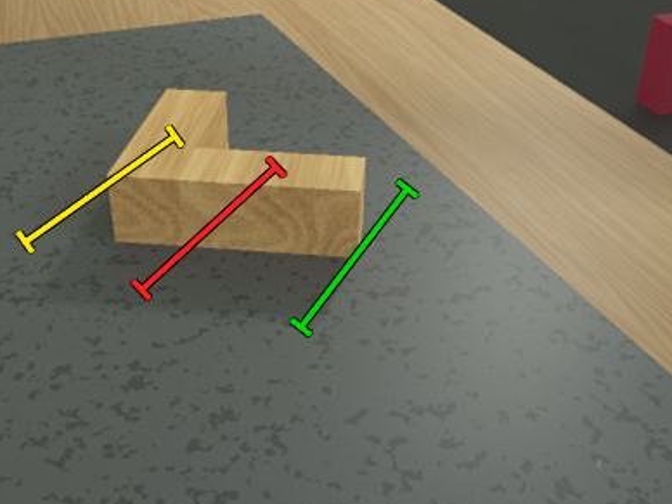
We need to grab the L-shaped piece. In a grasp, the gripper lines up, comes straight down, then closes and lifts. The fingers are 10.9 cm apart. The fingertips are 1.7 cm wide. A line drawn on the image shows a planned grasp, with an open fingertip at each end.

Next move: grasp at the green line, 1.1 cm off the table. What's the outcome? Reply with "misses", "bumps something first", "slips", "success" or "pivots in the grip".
slips
